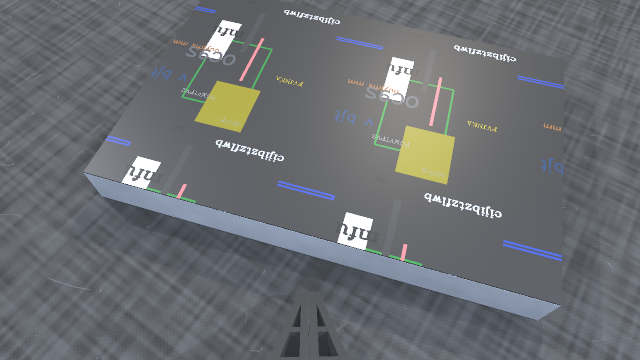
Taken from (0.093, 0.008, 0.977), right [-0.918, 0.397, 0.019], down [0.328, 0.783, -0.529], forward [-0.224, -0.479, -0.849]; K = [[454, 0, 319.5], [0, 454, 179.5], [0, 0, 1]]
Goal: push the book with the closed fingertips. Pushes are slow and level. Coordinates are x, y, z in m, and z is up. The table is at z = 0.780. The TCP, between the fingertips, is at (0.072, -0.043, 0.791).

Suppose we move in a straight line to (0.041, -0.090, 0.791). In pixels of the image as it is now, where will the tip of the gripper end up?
(330, 189)

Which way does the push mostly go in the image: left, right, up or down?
up

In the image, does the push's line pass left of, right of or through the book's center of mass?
Through it

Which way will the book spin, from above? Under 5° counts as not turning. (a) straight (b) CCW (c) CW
a

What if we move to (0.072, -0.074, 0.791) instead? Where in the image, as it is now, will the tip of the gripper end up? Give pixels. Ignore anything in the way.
(282, 242)

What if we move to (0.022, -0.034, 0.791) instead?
(425, 279)

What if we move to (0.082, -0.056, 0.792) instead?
(274, 286)

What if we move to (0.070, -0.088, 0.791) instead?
(275, 215)

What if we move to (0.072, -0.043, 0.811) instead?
(308, 290)
